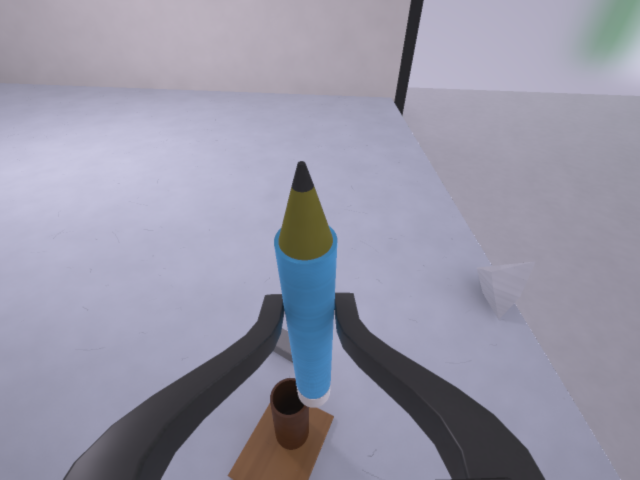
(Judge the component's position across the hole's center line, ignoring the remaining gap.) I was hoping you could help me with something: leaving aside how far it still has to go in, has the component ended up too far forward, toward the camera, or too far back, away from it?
forward

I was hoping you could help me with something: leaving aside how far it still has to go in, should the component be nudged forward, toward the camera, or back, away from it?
back

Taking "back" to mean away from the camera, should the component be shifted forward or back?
back

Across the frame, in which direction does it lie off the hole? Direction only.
right

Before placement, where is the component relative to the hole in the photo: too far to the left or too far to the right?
It's too far to the right.

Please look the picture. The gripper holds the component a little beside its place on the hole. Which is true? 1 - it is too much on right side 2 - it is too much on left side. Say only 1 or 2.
1

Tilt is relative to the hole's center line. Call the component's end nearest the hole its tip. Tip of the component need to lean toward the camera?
Yes

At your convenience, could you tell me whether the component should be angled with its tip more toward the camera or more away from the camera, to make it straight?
Toward

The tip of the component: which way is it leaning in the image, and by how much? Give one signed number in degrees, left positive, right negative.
-2°

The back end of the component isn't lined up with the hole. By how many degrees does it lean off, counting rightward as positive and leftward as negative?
-2°

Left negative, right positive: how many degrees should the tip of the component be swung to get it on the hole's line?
-2°
